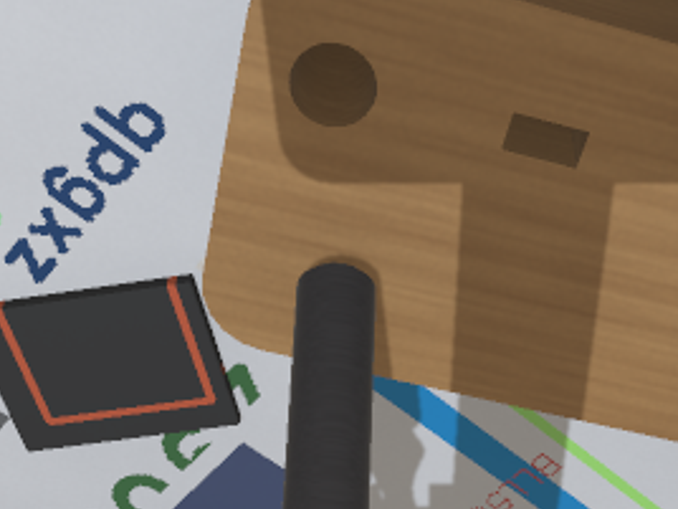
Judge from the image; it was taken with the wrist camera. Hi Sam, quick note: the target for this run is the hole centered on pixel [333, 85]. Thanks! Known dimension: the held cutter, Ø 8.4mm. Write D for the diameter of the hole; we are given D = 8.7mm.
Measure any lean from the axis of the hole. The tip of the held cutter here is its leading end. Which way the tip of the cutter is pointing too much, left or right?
It points too much to the left.
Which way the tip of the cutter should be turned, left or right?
It should be turned to the right.
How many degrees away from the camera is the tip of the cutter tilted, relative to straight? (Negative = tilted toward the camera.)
-19°
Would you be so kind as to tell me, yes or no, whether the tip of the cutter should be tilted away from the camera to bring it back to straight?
Yes
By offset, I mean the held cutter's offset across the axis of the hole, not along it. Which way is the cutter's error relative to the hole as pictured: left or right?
Right
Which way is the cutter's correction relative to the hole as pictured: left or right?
Left
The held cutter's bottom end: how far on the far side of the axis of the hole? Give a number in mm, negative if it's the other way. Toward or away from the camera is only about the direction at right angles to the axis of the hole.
20
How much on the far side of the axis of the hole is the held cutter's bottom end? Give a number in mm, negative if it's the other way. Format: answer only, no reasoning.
20
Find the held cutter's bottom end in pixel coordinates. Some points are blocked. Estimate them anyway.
[336, 282]
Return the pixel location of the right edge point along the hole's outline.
[376, 92]
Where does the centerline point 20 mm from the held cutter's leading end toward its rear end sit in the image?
[328, 443]
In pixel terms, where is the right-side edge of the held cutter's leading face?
[368, 286]
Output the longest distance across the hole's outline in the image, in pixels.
89 px
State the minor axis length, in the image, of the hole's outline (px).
83 px
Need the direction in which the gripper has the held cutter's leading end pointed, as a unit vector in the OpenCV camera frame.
[0.00, -0.89, 0.45]
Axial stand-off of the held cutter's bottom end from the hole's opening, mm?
4 mm
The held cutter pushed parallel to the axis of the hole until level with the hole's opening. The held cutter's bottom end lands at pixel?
[338, 263]
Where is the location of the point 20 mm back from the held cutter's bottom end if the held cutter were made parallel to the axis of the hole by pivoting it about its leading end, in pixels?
[324, 397]
